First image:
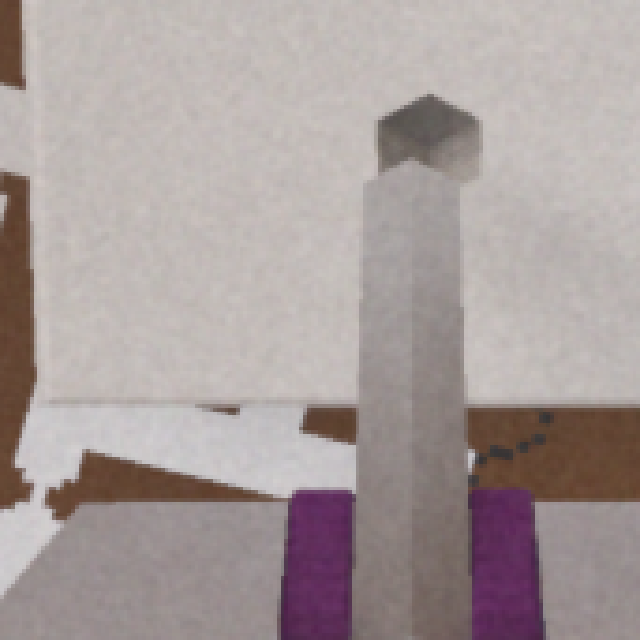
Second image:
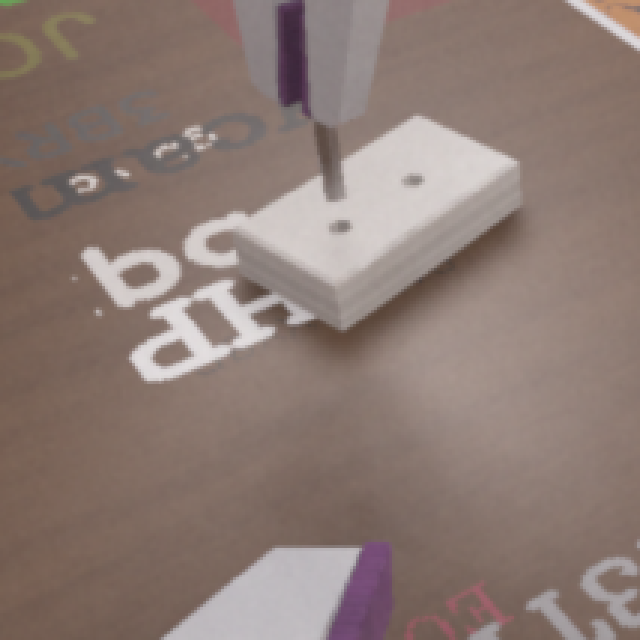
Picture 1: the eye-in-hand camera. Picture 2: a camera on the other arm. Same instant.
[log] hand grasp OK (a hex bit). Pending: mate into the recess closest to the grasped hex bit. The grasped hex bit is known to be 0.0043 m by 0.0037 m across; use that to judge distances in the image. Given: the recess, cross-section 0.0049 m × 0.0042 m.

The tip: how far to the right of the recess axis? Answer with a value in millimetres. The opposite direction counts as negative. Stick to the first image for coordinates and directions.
-0.7

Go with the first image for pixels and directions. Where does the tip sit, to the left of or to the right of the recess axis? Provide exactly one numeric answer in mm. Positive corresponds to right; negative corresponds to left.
-0.7

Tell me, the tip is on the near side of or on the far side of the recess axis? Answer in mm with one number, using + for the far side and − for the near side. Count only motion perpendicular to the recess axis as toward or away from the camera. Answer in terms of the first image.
-0.4

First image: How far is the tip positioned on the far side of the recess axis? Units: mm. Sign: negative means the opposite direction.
-0.4
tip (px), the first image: (411, 205)
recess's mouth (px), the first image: (429, 147)
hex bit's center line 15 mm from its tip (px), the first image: (411, 395)
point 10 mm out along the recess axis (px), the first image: (430, 261)
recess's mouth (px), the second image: (340, 227)
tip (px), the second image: (335, 197)
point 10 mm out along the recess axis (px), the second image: (333, 183)
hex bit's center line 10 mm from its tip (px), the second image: (328, 152)
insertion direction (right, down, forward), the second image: [0.01, 0.79, 0.61]
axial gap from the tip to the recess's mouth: 6.2 mm
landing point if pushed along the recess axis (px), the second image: (339, 224)
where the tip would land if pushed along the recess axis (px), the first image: (411, 137)

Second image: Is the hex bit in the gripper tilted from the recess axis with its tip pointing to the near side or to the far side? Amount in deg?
0 deg
